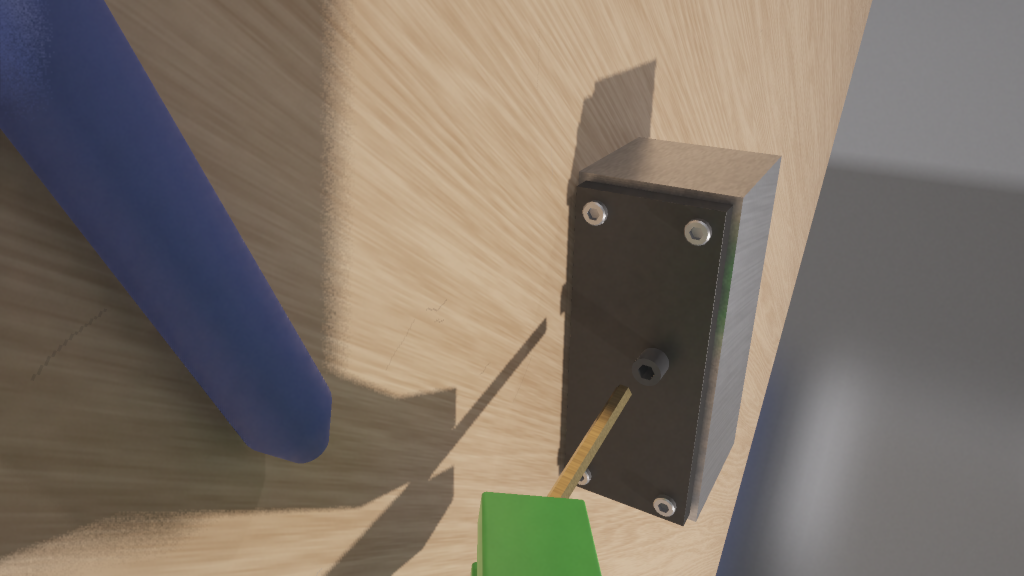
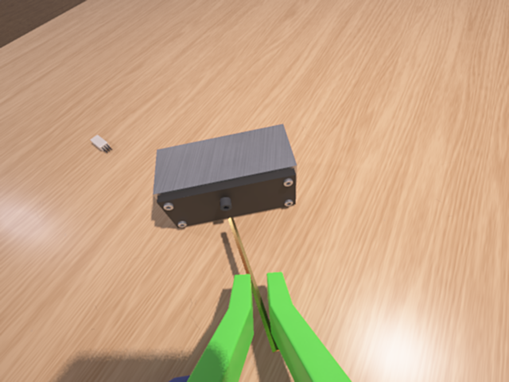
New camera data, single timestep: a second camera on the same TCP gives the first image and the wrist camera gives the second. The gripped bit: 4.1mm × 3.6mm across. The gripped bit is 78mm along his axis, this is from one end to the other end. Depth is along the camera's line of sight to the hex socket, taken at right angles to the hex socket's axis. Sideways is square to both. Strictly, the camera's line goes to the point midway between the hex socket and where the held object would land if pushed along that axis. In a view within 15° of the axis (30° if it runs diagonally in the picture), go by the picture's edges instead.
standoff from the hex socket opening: 7 mm
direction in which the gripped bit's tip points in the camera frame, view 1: [0.50, -0.53, 0.69]

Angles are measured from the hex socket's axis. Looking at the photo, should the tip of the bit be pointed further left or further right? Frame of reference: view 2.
It should be pointed further right.

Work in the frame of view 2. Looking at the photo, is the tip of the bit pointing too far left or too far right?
It's pointing too far left.
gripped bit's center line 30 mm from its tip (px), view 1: x=568, y=480
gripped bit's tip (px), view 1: x=624, y=390
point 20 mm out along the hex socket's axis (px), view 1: x=613, y=414
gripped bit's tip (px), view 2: x=230, y=218
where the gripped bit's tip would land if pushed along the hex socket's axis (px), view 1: x=635, y=375

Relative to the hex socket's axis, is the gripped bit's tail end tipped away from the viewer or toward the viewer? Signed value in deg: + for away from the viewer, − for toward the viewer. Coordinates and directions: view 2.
-1

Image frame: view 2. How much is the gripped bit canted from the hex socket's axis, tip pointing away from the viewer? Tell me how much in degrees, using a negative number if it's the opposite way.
1

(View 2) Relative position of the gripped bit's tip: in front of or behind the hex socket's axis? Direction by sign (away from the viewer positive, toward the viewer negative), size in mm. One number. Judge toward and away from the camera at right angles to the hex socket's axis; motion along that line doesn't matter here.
2

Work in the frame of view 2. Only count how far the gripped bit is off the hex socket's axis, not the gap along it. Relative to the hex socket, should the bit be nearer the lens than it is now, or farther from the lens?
Nearer
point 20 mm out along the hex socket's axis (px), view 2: x=229, y=235
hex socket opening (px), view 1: x=646, y=372
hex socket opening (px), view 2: x=226, y=207
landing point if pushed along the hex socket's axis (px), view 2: x=229, y=209

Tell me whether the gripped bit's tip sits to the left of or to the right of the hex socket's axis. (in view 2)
right

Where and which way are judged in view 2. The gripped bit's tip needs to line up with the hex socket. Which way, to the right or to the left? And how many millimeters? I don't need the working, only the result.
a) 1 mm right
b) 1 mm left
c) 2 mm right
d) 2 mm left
d

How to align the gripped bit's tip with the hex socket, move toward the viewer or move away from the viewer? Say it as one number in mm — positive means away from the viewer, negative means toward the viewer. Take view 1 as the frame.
-3

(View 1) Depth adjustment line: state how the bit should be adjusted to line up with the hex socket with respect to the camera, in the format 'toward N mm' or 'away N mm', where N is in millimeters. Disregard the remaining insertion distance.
toward 3 mm

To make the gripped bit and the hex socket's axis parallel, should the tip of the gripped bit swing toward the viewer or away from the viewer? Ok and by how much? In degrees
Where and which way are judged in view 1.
away, 10°
